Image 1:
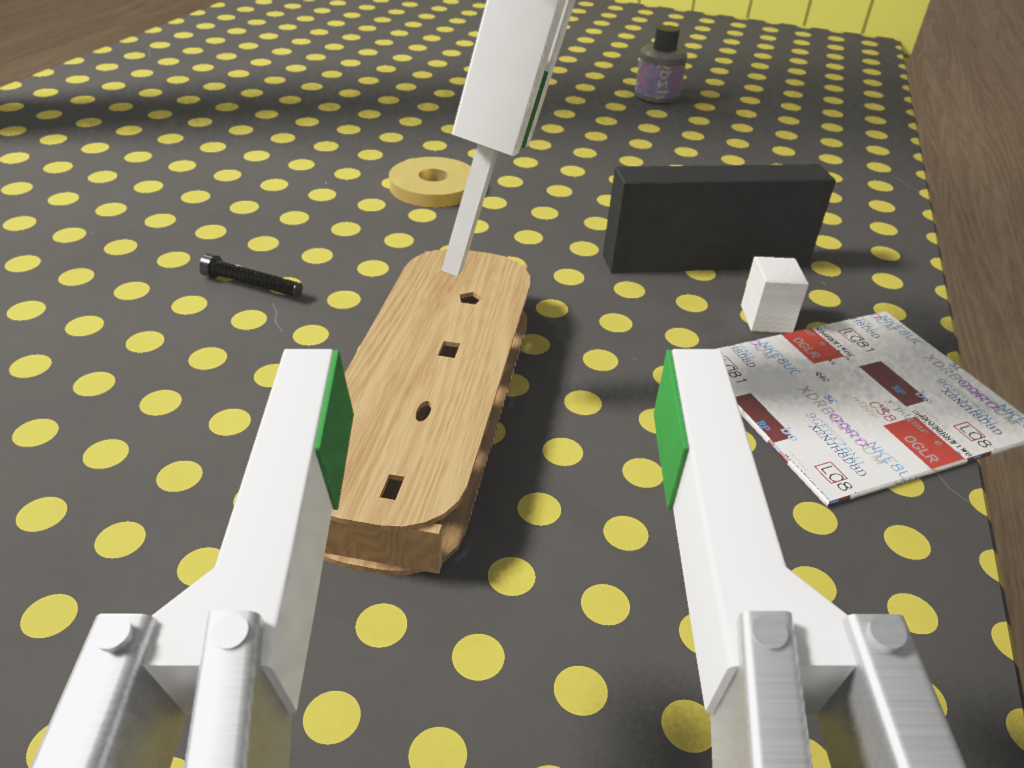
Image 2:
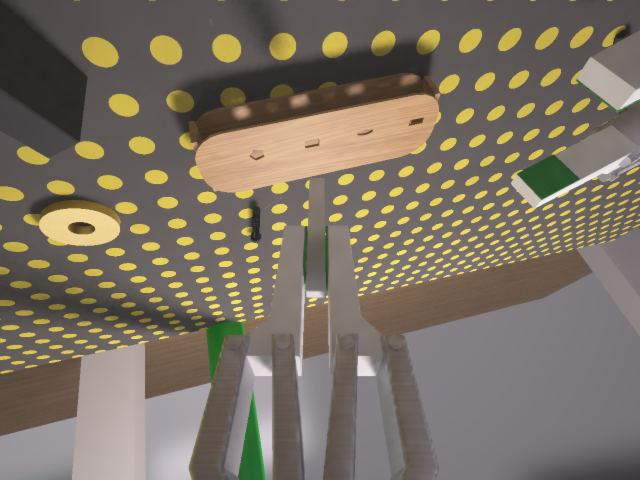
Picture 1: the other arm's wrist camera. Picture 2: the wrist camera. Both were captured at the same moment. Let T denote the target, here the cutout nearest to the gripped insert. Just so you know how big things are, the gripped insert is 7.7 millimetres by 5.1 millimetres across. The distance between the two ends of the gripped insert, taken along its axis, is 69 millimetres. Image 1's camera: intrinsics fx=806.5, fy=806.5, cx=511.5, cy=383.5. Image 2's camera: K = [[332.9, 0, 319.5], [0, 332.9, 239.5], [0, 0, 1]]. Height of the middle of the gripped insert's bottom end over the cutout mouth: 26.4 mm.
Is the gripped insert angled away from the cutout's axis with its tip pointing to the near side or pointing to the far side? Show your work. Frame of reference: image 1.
If it were straight, the gripped insert would be seen about 59° from end-on
It's seen about 71° from end-on
Its tail end leans 71 - 59 = 12° to the far side, so its tip points to the near side
So: near side
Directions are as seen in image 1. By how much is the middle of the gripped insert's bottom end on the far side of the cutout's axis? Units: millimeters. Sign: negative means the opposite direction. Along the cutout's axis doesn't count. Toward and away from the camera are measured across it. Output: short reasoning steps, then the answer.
Image 1: tip at (452, 271), cutout at (449, 349)
Image 2: tip at (316, 181), cutout at (312, 143)
Let g be the gap along the axis, d the offset away from image 1's camera, and s the offset to the right in image 1
s ≈ 0.8 mm
In image 1 it looks 23.6 mm out along the axis: 0.8 g + 0.59 d = 23.6
In image 2 it looks -4.1 mm across the axis (right is positive): -1.0 d - 0.03 s = -4.1
Solving: g = 26.5 mm, d = 4.1 mm
So: 4.1
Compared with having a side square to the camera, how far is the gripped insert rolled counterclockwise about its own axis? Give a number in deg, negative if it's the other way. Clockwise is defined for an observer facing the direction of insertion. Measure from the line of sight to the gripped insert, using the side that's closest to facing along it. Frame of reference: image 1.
-9
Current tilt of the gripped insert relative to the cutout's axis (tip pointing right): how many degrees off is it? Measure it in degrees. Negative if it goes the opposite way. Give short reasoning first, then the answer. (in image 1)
Tip at (452, 271)
30 mm back along its center line: (479, 176)
If it were straight, that would be at (452, 178)
The difference has a component of 27.7 px right
At about 3.53 px/mm, that's 27.7 / 3.53 = 7.8 mm
Its tail end leans asin(7.8 / 30) = 15° that way, so its tip points left
So: -15
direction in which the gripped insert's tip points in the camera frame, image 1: [-0.30, 0.86, 0.42]
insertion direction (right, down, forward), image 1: [-0.05, 0.78, 0.63]
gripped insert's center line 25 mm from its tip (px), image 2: (316, 214)
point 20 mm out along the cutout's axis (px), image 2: (321, 170)
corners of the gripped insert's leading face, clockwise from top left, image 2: (310, 177), (323, 177), (323, 184), (310, 184)
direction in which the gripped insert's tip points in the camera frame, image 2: [0.00, -0.75, 0.66]
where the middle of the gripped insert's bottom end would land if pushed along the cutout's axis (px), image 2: (305, 145)
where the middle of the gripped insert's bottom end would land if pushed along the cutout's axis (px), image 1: (451, 341)
